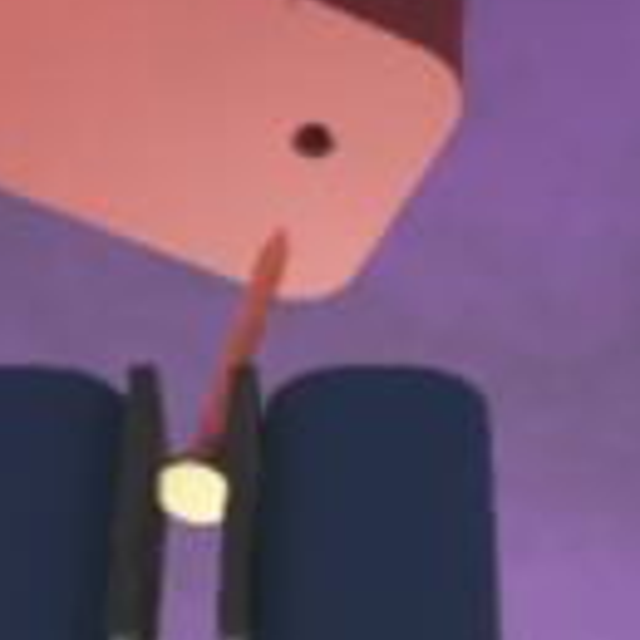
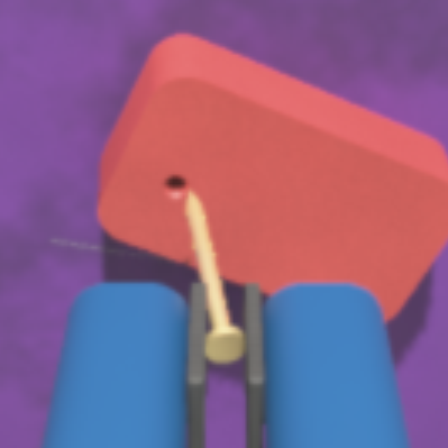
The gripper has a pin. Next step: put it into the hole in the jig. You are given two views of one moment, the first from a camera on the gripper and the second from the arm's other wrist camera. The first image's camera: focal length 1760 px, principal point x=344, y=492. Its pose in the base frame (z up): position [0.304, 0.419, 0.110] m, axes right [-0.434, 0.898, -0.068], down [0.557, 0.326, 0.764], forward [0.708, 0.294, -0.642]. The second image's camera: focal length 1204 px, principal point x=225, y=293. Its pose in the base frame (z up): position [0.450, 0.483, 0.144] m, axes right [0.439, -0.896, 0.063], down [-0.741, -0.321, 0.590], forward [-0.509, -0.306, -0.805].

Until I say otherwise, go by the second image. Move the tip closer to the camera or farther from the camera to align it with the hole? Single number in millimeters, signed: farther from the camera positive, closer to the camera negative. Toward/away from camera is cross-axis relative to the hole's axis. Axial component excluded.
+2.8

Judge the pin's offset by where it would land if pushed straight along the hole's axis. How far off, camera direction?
2.8 mm too close to the camera.

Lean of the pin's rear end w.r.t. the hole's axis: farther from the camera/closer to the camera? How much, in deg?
Farther, 7 degrees

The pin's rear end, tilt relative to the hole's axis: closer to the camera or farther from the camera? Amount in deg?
Farther, 7 degrees

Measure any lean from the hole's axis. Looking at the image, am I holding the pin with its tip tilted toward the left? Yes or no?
Yes

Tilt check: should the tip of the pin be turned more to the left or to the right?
right

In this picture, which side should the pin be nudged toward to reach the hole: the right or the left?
It should be nudged toward the left.
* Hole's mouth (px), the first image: x=313, y=140
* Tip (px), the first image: x=283, y=227
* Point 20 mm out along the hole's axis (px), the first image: x=288, y=343
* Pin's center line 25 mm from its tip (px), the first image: x=202, y=469
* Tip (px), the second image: x=190, y=191
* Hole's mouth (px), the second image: x=176, y=186
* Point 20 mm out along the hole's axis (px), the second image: x=181, y=277
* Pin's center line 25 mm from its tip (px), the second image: x=222, y=333
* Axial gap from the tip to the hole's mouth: 6.0 mm
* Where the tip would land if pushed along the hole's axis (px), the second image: x=188, y=167
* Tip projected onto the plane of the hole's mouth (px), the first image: x=291, y=171

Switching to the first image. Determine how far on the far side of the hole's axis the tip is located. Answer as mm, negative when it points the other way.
+3.0

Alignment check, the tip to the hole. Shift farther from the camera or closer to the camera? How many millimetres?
Closer, 3.0 mm

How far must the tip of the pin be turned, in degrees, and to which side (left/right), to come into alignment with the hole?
6 degrees, left

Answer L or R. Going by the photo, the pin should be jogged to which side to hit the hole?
R

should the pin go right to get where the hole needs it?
yes
